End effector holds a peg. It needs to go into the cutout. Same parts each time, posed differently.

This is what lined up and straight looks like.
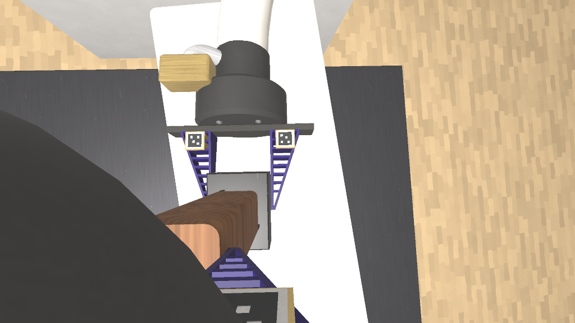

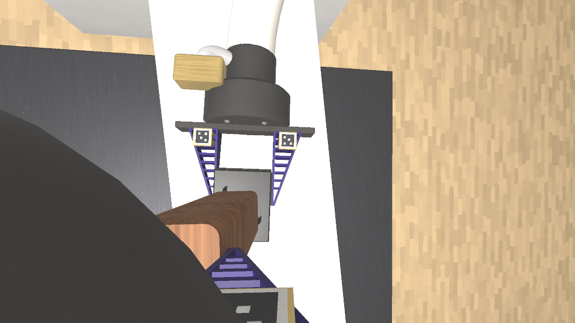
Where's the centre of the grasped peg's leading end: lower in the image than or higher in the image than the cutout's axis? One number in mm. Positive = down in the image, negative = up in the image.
0.5
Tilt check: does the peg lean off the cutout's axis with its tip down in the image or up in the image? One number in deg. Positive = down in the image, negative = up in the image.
2
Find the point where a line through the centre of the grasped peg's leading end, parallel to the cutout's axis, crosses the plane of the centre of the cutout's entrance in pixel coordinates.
(239, 206)

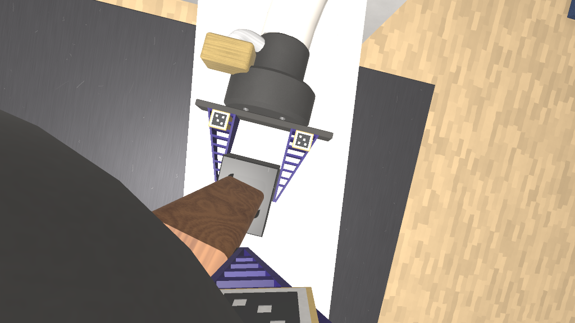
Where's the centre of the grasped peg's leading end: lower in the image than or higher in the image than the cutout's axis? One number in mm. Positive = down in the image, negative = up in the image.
-0.2
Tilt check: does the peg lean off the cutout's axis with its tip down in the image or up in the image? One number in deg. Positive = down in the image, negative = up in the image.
1
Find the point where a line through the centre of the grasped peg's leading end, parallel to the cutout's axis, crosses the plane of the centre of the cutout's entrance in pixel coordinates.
(243, 195)

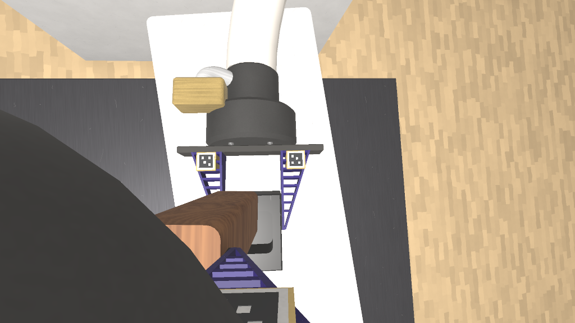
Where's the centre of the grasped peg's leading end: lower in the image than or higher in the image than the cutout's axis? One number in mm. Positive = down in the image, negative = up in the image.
-18.3
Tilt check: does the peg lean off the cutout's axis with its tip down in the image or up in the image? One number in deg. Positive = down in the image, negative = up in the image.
0
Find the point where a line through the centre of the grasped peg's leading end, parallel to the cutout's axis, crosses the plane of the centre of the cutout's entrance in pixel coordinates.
(237, 210)

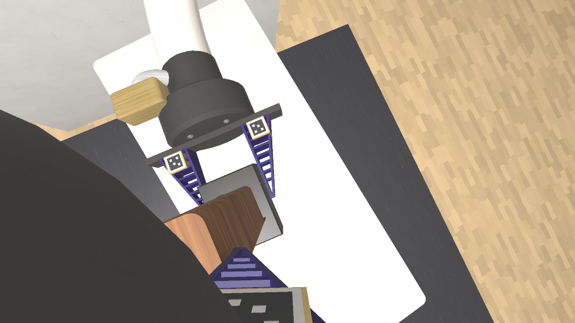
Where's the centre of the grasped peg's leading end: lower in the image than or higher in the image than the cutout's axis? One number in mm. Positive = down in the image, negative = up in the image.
0.1
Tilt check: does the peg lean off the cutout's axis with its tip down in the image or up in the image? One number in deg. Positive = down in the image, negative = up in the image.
0
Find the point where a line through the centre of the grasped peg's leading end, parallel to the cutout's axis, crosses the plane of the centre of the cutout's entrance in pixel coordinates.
(239, 210)

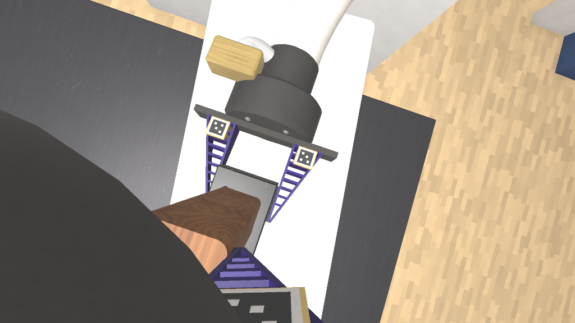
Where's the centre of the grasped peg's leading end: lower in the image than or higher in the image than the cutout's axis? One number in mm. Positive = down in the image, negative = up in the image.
0.1
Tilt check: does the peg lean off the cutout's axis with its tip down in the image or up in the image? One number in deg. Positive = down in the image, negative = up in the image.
0
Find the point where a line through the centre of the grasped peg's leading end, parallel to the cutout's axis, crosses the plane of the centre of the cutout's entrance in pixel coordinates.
(235, 212)

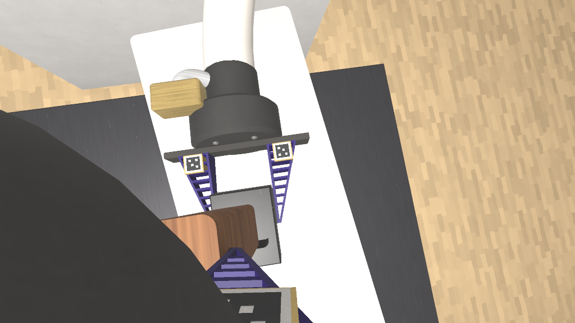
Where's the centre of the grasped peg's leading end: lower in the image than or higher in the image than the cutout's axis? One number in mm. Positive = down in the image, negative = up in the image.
-2.1
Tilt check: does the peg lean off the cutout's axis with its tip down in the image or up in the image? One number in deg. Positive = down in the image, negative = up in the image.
5
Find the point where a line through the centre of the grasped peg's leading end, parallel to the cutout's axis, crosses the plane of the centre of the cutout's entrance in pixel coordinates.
(236, 226)
